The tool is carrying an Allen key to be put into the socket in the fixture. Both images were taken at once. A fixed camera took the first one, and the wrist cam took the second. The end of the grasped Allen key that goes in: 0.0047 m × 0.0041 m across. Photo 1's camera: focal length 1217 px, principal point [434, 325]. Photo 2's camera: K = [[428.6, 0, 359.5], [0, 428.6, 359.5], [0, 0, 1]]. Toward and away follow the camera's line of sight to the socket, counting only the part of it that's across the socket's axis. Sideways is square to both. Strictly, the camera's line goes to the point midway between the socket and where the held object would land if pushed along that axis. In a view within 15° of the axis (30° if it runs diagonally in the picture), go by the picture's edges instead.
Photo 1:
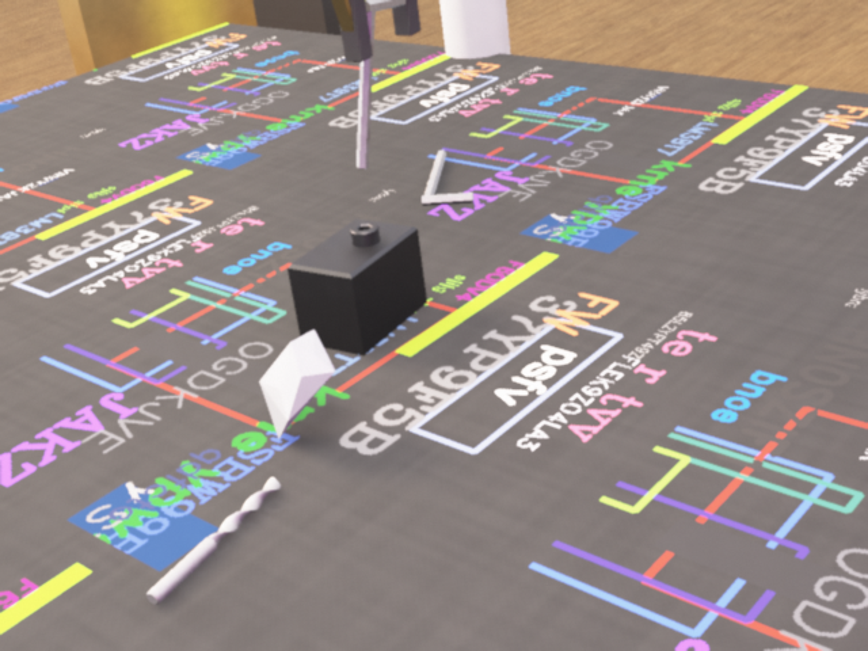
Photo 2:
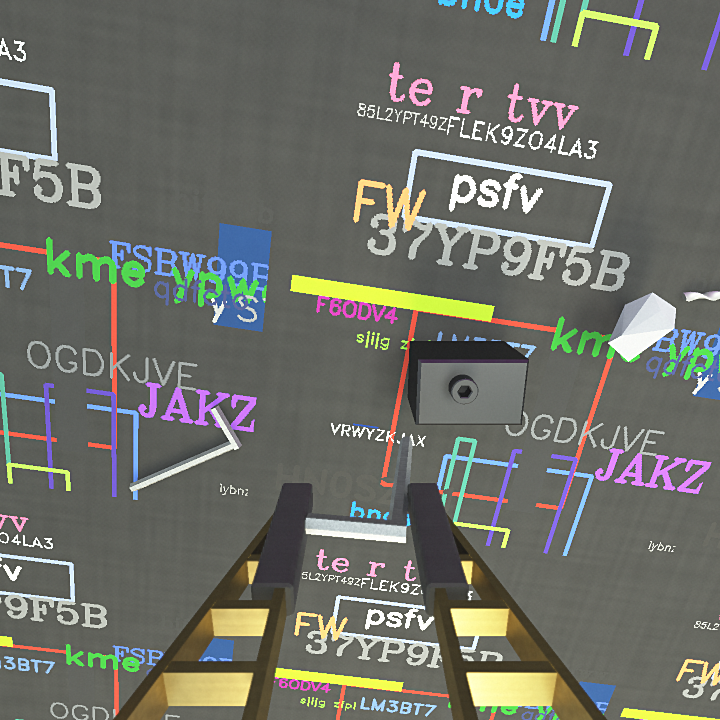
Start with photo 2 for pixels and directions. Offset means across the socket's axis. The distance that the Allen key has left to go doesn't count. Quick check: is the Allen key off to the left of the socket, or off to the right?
It's off to the left.
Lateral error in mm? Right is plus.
-27.7 mm
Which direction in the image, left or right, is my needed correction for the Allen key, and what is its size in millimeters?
Right, 27.7 mm
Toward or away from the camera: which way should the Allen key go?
Toward the camera
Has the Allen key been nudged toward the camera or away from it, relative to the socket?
Away from it
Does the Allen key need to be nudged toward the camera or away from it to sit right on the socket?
Toward it
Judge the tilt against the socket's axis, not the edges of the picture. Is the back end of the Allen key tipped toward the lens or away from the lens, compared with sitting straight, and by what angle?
Toward the lens, 10°
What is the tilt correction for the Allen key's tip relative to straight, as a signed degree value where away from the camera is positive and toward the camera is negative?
-10°
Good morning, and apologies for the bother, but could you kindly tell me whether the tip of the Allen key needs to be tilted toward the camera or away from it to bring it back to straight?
Toward
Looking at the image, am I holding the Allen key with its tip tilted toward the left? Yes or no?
No
